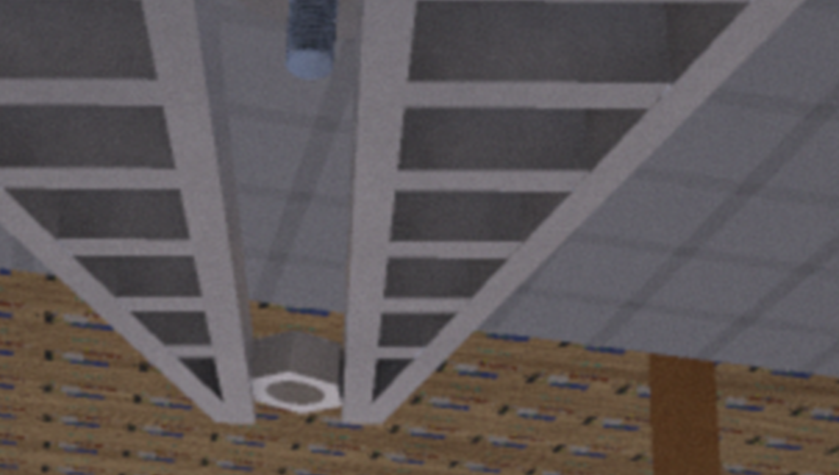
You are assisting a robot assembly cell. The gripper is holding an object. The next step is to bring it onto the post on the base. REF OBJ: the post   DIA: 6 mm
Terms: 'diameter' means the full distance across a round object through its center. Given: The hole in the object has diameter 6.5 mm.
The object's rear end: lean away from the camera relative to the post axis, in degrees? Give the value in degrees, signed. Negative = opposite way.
-2

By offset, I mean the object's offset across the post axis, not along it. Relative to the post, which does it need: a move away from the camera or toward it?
toward

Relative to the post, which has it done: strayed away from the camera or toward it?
away

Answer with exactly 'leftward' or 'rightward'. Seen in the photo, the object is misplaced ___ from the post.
rightward

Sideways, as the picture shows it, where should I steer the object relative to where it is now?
Further left
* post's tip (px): [309, 65]
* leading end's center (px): [300, 350]
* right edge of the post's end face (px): [333, 67]
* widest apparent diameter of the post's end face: 48 px
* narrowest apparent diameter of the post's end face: 28 px
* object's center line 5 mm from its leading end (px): [295, 392]
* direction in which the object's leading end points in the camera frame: [0.11, -0.91, 0.39]
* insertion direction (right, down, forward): [0.05, -0.93, 0.37]

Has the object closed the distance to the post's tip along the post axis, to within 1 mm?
no
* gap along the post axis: 36.2 mm
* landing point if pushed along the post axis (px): [318, 73]
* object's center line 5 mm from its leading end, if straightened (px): [298, 393]
